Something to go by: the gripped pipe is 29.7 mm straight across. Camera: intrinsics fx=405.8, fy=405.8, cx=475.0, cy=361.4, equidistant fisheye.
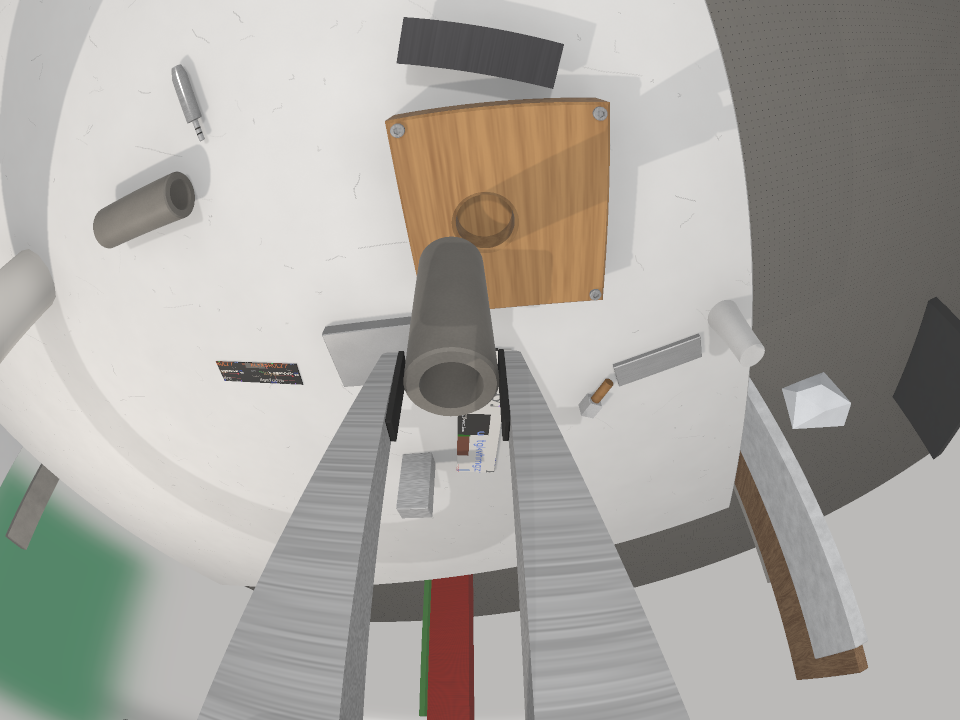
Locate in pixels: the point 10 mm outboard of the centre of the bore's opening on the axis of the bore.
[486, 231]
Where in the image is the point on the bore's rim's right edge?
[515, 224]
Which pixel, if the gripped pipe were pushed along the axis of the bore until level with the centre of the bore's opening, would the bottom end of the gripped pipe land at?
[453, 242]
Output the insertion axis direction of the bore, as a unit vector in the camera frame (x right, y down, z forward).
[-0.01, -0.66, 0.75]
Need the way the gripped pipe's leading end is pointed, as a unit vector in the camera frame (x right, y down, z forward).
[-0.05, -0.66, 0.75]
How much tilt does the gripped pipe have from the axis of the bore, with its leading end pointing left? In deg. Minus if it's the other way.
2
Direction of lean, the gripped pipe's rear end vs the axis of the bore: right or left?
right
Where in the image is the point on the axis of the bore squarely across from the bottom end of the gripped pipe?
[487, 245]
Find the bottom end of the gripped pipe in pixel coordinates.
[451, 265]
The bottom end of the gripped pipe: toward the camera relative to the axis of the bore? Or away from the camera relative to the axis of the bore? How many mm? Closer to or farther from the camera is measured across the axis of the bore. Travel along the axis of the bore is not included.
away, 10.7 mm
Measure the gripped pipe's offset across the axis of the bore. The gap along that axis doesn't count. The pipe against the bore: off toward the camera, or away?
away
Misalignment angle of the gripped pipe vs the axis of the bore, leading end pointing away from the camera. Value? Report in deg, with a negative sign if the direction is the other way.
0
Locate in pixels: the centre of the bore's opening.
[485, 223]
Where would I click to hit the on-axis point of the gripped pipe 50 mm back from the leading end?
[451, 331]
